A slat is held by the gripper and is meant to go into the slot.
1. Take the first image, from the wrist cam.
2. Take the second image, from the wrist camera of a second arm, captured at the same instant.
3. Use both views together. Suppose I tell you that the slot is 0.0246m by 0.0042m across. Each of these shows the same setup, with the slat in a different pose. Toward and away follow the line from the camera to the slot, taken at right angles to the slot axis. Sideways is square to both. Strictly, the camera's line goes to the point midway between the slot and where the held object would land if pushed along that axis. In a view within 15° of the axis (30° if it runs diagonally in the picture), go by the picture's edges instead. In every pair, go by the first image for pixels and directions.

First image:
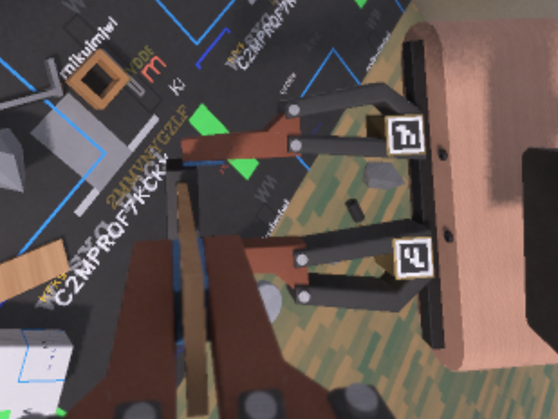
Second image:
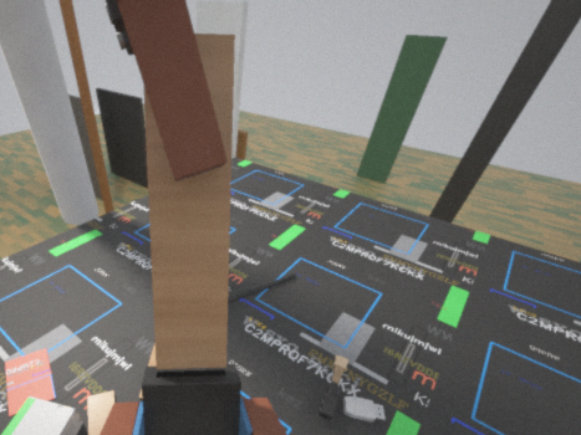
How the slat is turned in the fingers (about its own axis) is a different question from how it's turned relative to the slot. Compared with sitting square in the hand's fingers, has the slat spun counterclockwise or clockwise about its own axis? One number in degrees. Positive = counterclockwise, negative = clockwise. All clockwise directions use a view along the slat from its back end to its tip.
0

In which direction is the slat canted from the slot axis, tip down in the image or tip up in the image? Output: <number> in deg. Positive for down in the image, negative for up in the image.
0

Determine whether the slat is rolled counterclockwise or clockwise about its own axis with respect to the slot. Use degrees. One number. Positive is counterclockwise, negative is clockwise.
0

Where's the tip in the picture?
(183, 214)

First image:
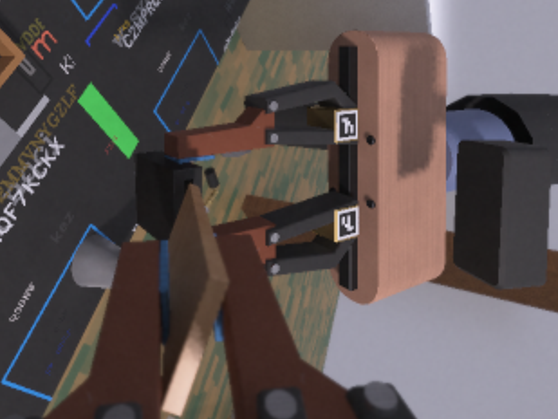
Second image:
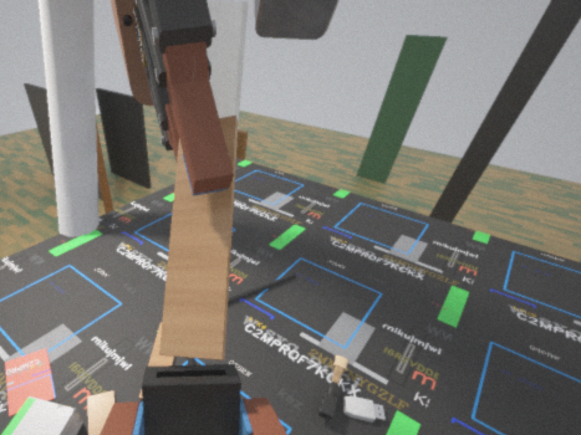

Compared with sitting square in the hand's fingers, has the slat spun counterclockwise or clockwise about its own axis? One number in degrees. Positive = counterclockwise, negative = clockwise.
-23

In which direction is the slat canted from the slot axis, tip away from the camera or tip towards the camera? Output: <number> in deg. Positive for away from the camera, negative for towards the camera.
25

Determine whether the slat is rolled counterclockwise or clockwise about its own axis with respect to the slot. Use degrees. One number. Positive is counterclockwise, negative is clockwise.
-23

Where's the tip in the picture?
(183, 214)
